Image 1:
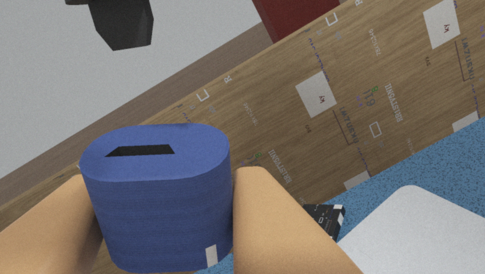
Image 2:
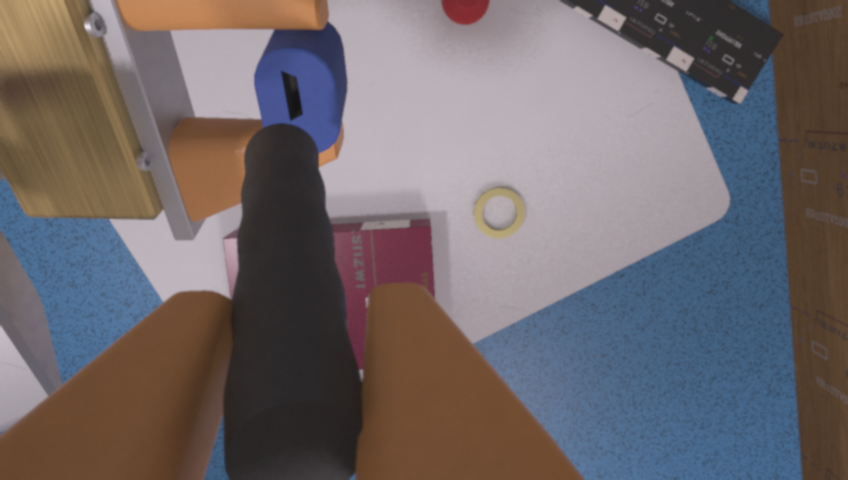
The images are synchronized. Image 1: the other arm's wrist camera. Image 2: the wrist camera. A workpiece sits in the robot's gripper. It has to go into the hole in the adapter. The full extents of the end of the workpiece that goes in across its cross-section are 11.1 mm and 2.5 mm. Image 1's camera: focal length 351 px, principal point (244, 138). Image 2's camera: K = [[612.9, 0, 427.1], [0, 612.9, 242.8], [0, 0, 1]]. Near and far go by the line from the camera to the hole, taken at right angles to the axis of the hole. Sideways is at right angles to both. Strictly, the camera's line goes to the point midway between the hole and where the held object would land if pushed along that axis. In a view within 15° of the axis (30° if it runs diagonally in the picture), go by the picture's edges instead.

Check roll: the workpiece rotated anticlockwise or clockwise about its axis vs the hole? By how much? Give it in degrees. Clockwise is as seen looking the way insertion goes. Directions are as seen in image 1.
32 degrees clockwise

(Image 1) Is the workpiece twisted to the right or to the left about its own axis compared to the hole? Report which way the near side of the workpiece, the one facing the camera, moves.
left

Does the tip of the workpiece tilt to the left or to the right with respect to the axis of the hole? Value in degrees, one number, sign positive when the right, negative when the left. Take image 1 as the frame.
4

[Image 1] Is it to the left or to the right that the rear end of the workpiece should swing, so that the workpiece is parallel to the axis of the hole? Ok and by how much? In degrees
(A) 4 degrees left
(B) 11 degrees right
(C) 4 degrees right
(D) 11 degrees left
C

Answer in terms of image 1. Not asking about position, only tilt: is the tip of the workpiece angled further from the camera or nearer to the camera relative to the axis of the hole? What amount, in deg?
13 degrees nearer

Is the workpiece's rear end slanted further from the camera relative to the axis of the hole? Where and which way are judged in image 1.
yes
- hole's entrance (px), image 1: (141, 150)
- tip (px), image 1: (133, 47)
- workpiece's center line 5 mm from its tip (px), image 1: (123, 12)
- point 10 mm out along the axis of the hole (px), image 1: (130, 98)
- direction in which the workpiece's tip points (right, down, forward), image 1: [0.18, 0.92, 0.34]
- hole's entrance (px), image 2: (292, 96)
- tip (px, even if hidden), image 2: (281, 145)
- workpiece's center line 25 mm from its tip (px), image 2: (284, 200)
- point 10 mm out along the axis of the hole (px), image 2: (285, 117)
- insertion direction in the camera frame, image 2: [-0.03, -0.63, 0.78]
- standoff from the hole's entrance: 18.1 mm
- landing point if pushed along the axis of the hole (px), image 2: (294, 105)
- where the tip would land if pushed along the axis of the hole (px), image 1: (154, 149)

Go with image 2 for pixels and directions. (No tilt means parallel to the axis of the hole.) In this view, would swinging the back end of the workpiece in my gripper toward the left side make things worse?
No

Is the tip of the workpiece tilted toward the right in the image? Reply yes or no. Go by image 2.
no

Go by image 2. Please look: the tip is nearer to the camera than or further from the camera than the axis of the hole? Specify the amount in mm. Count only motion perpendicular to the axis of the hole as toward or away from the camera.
2.0 mm further
